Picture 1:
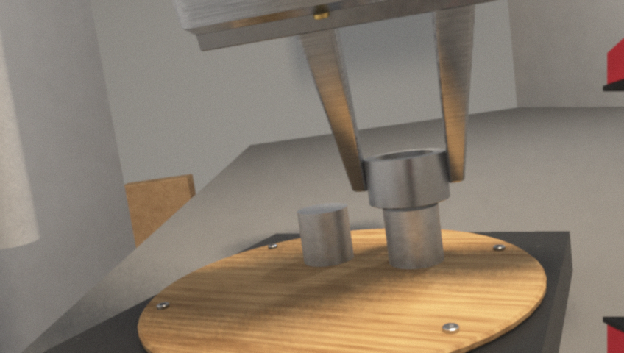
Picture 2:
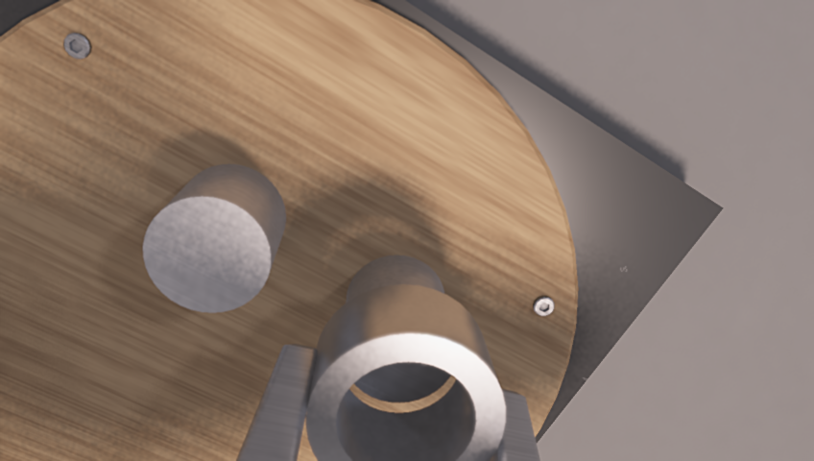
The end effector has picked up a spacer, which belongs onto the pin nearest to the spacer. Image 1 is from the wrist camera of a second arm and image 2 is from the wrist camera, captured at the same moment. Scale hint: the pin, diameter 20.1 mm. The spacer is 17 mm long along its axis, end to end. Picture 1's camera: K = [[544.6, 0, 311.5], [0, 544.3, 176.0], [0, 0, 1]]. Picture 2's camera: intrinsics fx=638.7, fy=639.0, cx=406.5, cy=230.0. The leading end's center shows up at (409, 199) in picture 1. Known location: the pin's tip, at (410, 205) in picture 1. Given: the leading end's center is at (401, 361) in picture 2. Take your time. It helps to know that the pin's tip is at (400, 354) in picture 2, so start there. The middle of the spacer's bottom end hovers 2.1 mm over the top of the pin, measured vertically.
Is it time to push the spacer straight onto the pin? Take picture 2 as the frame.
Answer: Yes. It's lined up and straight, so push it straight on.
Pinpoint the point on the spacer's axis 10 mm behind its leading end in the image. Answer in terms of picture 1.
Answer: (406, 172)
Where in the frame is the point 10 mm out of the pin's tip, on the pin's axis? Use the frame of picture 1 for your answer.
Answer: (406, 178)
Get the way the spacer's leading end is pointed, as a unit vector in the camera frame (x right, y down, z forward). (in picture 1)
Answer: [0.14, 0.98, 0.13]
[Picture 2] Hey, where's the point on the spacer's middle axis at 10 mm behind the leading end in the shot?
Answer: (404, 396)
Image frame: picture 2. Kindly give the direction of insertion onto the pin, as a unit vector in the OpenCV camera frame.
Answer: [-0.06, -0.34, 0.94]
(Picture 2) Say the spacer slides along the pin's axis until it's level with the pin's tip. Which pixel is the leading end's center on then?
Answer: (400, 355)
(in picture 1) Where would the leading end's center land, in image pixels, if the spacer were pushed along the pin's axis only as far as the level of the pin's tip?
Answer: (410, 205)
